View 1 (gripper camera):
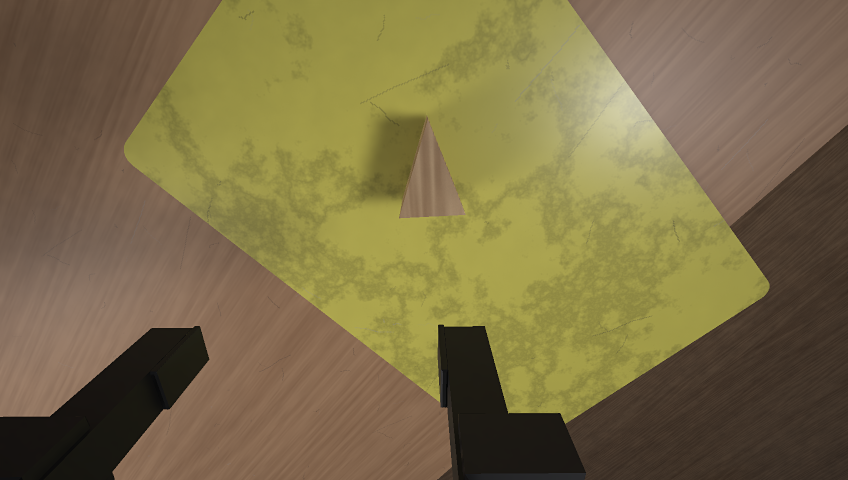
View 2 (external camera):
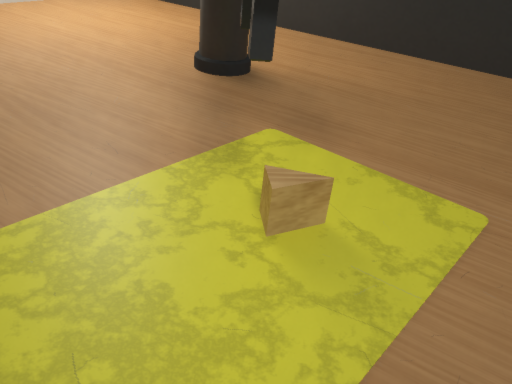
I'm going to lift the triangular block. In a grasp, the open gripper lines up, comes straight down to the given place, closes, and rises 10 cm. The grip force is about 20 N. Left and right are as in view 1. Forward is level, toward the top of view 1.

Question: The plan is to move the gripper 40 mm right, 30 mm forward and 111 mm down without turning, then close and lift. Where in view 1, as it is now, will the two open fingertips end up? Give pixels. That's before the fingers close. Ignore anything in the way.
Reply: (364, 183) and (497, 182)

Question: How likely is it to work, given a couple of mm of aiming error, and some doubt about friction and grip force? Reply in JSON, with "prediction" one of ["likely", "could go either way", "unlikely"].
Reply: {"prediction": "likely"}

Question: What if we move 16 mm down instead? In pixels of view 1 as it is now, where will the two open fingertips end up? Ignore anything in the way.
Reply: (228, 316) and (436, 314)

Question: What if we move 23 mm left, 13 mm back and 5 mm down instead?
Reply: (157, 363) and (374, 362)

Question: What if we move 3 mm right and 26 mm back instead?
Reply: (231, 400) and (446, 398)
